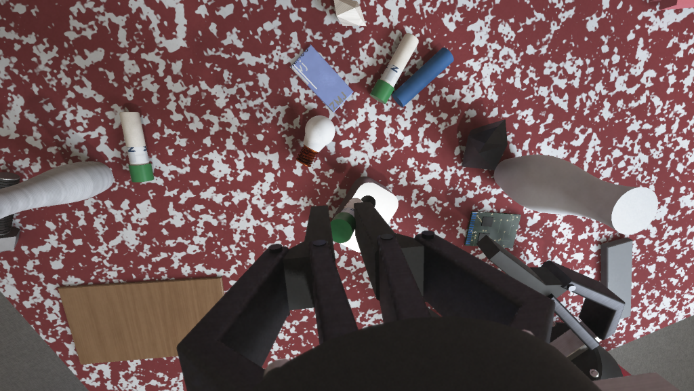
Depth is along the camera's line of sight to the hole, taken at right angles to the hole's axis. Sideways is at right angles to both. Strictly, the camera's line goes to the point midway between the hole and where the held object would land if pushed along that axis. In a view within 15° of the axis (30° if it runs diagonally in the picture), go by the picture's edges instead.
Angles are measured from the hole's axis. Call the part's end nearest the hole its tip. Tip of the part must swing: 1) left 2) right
1
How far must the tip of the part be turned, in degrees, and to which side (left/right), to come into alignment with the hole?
16.1 degrees, left
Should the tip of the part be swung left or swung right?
It should be swung left.
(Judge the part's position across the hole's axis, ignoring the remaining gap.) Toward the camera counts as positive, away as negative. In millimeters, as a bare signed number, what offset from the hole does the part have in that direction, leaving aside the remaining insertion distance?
8.2
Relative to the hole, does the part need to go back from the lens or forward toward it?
Back from the lens, 8.2 mm.
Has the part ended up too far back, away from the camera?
No
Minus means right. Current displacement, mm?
7.4 mm
